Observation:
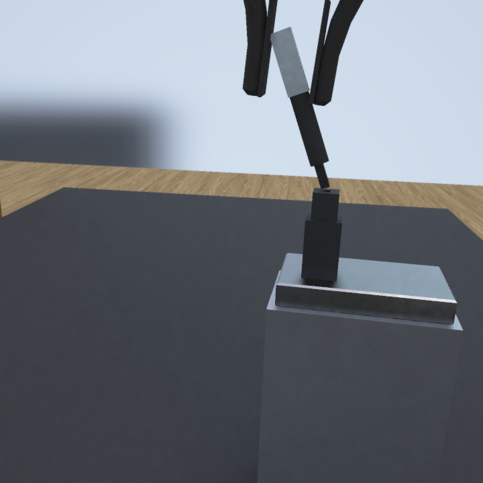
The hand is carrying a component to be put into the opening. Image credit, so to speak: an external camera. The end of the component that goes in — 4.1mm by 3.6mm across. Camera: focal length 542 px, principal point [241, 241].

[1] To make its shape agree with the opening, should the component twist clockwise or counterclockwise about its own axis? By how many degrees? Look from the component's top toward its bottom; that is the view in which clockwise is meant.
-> Unclear from this view: somewhere between 39 degrees clockwise and 6 degrees counterclockwise. A closer look or another angle would help.
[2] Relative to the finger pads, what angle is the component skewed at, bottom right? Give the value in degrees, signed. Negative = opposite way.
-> 26
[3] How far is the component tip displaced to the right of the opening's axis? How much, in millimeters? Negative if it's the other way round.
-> 0
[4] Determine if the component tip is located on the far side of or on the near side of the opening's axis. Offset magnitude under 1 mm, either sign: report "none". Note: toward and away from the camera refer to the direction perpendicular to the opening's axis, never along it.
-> Far side
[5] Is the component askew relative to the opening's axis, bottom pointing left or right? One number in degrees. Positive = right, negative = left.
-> 21
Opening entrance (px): [326, 190]
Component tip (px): [326, 187]
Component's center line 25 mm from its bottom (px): [308, 126]
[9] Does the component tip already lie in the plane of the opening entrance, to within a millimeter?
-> Yes
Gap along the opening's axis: 1 mm
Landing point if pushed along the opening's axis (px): [326, 189]
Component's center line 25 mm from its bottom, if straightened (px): [332, 122]
